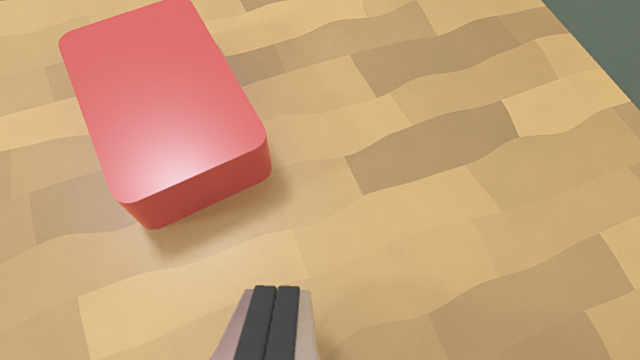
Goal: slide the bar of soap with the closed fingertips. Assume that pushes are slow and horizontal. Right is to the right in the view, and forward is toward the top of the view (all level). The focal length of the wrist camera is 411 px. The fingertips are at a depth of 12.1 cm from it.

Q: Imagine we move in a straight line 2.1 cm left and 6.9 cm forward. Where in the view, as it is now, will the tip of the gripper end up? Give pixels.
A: (227, 129)

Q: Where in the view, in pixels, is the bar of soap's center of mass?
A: (166, 105)

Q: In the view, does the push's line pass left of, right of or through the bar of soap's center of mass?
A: Right of it

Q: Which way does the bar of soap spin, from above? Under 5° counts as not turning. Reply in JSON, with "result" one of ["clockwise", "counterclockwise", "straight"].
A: {"result": "counterclockwise"}
